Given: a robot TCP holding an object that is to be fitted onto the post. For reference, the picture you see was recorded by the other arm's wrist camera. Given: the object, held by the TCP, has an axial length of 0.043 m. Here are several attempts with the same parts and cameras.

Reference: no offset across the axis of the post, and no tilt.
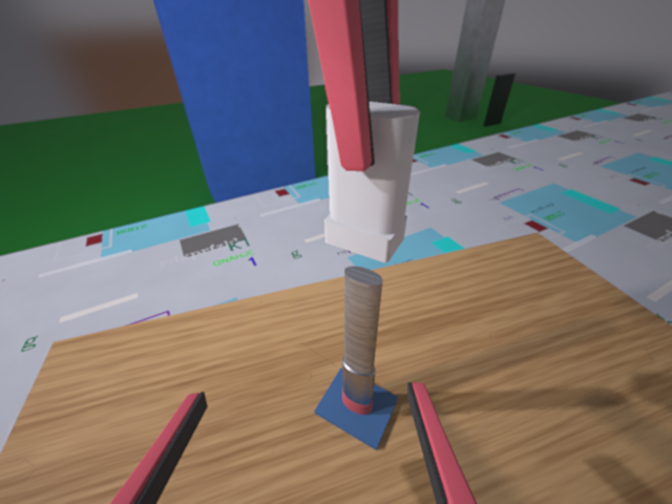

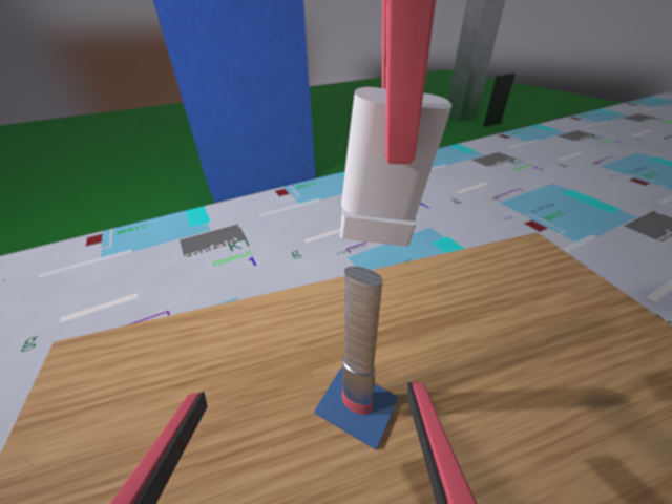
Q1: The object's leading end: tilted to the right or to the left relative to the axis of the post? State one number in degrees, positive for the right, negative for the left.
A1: -7
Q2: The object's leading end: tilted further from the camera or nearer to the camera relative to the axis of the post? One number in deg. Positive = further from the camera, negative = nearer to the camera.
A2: 3
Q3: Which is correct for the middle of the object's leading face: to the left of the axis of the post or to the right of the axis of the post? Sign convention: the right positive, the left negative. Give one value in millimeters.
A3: 3.0
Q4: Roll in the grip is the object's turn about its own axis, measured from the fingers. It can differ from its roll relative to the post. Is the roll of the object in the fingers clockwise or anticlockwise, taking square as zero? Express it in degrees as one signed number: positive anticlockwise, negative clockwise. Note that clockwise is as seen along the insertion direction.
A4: 0
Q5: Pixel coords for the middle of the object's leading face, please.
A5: (374, 228)
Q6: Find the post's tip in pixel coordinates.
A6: (363, 275)
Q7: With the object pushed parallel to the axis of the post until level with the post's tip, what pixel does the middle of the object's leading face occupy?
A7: (371, 269)
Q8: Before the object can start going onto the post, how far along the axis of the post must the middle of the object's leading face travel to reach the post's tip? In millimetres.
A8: 18.8 mm

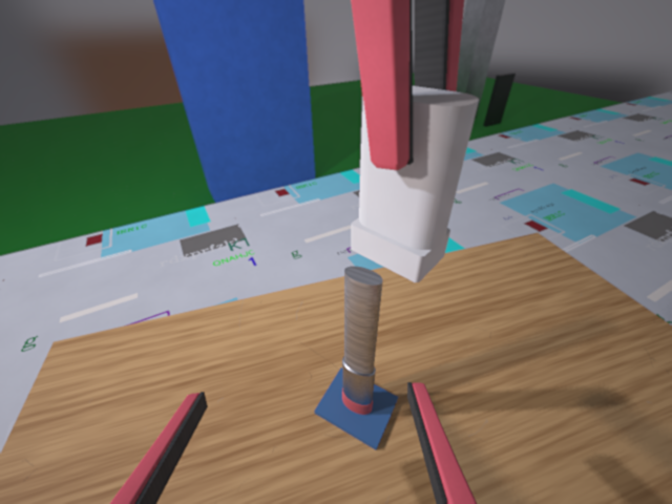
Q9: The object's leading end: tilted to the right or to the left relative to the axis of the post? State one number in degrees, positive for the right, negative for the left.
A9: 0
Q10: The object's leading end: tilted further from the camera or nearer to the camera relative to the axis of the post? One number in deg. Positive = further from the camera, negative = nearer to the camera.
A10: 0
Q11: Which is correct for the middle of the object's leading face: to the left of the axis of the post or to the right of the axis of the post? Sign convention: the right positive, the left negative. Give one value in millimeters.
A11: 10.2
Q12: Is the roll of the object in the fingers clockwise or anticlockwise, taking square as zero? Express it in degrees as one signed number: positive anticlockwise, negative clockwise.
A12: 0
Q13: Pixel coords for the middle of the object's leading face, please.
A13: (396, 252)
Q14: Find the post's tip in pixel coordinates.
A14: (363, 275)
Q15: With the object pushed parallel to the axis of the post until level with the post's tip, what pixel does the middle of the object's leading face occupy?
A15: (389, 304)
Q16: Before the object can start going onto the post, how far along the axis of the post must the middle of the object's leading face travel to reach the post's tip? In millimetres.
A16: 22.4 mm

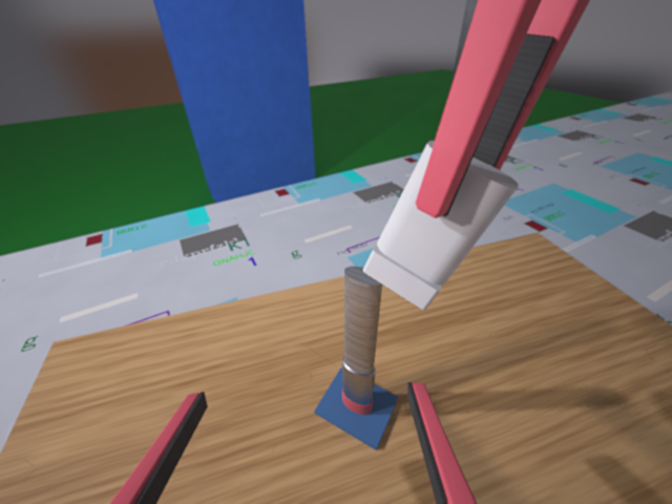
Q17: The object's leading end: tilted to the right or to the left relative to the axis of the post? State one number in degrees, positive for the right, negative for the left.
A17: -19
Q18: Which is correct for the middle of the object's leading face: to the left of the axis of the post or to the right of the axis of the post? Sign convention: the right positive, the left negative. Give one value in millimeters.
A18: 13.1
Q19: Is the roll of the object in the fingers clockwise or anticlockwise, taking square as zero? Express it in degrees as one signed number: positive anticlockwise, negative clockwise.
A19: 19
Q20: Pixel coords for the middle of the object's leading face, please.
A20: (400, 278)
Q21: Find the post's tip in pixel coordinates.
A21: (363, 275)
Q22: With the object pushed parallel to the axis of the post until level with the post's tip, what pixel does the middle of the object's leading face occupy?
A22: (397, 294)
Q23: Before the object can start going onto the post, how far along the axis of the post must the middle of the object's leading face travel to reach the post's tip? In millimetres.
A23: 7.5 mm

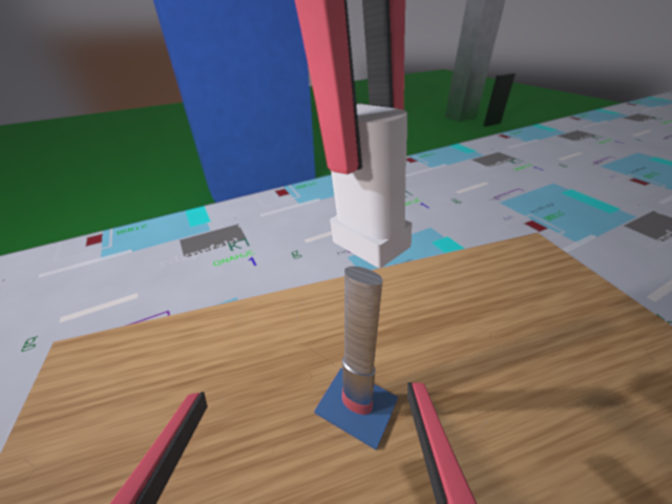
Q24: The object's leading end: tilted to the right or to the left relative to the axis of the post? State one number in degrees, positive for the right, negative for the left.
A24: 6
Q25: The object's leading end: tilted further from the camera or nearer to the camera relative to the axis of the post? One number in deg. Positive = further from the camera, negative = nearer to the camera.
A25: -1
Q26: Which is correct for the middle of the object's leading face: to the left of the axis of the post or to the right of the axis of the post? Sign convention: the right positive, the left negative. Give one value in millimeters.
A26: 2.1
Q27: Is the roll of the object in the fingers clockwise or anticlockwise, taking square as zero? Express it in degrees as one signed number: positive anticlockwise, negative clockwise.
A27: -6
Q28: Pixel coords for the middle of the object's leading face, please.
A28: (370, 244)
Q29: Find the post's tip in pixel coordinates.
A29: (363, 275)
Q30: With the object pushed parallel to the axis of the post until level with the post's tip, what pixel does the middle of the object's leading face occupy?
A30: (368, 276)
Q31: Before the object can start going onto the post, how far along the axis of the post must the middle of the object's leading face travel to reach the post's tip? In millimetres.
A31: 15.3 mm

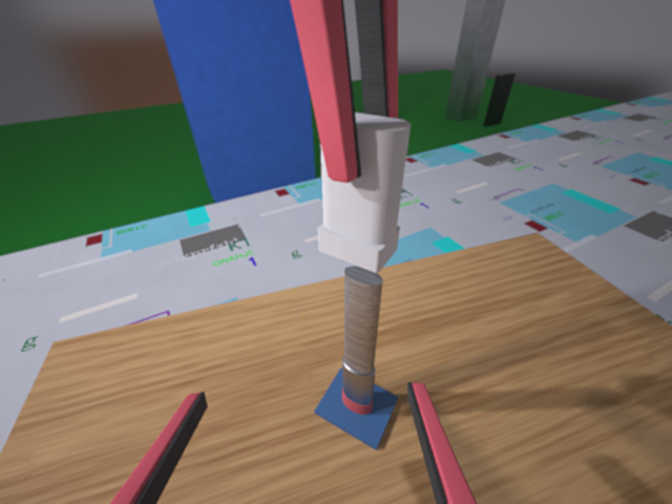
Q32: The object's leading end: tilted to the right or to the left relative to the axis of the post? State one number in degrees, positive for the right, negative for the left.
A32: -1
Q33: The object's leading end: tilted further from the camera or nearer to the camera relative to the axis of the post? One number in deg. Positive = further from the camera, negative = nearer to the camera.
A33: -1
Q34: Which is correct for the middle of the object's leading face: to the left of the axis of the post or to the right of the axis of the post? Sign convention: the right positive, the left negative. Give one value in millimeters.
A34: -2.3
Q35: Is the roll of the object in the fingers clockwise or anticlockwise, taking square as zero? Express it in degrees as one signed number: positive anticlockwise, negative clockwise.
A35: 7
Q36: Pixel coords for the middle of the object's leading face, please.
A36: (357, 250)
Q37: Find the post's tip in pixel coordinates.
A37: (363, 275)
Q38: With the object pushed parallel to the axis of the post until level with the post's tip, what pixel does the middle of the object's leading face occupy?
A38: (357, 278)
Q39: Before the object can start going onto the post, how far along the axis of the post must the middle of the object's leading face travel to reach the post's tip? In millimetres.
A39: 13.3 mm

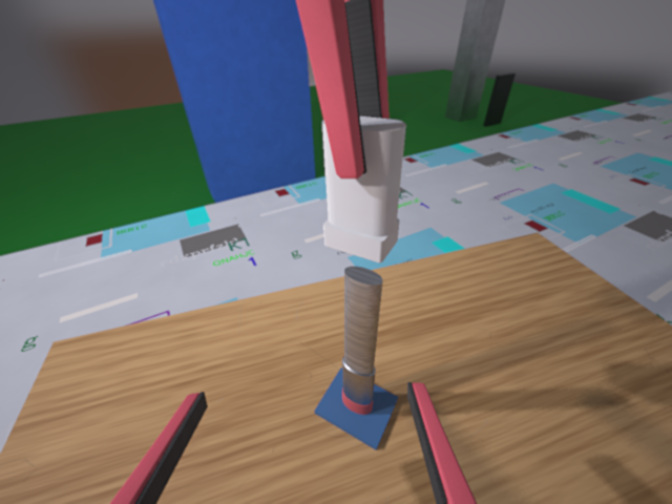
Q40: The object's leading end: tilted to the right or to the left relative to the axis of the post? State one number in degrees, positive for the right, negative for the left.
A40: 1
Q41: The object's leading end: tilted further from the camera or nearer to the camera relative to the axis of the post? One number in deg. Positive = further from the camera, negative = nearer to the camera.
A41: -1
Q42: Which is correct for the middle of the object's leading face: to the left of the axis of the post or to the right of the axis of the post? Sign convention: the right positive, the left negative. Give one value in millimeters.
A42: -1.3
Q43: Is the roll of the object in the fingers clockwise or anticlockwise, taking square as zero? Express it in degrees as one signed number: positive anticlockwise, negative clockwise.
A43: 0
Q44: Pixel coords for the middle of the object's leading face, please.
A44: (361, 243)
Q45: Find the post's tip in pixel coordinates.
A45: (363, 275)
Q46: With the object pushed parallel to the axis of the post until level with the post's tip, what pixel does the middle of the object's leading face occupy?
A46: (360, 264)
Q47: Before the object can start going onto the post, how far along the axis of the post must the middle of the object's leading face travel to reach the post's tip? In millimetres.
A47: 10.5 mm

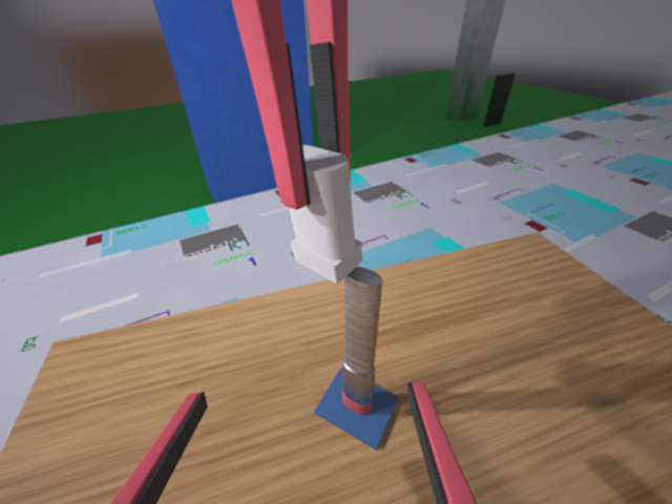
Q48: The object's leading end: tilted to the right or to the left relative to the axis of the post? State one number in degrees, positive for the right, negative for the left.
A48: 5
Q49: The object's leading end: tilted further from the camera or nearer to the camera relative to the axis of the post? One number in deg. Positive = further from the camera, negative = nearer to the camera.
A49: 3
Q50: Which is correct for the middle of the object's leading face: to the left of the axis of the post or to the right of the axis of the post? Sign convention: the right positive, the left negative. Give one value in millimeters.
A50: -13.4
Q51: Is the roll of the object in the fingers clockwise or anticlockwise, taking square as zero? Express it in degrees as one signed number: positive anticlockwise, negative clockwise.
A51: -1
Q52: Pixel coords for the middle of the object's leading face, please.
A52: (328, 260)
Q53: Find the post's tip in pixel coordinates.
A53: (363, 275)
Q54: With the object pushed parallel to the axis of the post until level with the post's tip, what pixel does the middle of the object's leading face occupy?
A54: (328, 262)
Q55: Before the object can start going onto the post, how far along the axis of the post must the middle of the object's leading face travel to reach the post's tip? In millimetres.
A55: 1.2 mm
